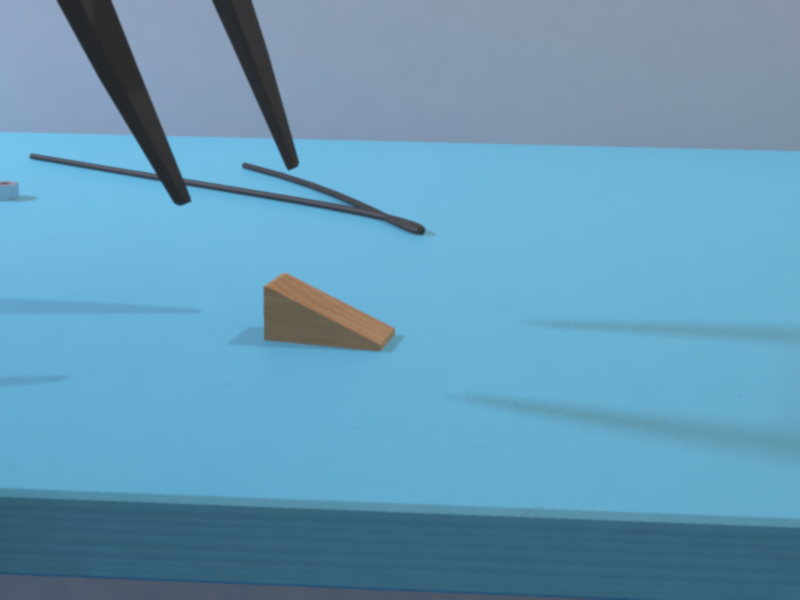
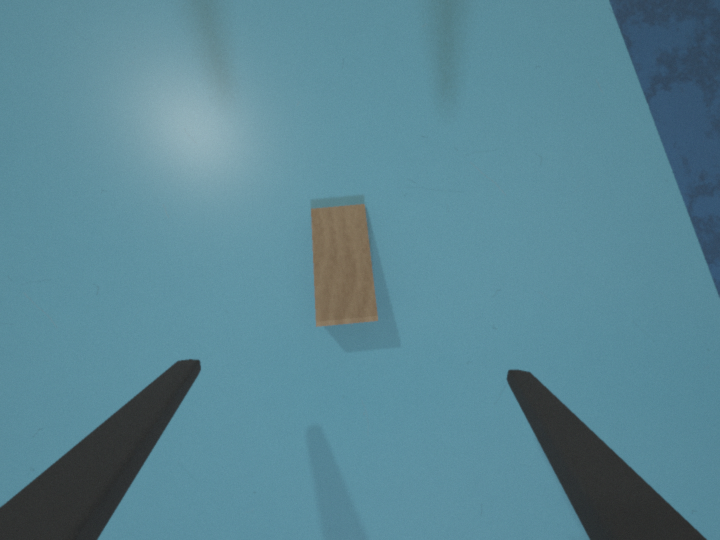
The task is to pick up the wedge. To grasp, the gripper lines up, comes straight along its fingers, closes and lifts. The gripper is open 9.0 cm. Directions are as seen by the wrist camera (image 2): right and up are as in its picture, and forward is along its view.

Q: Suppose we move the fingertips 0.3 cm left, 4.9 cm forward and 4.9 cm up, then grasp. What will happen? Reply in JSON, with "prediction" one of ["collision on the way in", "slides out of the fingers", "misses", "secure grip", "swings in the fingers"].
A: {"prediction": "misses"}

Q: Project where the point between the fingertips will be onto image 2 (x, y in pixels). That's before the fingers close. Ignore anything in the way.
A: (348, 221)

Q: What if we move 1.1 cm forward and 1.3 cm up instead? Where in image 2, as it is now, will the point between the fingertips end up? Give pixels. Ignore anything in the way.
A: (354, 321)

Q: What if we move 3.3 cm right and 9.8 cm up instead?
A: (466, 37)

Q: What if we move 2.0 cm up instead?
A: (354, 302)

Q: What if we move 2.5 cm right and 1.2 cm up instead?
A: (439, 327)

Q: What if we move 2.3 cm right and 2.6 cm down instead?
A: (433, 460)

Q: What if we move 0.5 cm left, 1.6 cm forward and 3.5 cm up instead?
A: (338, 254)

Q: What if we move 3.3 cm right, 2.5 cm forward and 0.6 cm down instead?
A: (448, 371)

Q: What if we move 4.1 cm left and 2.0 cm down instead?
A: (214, 438)
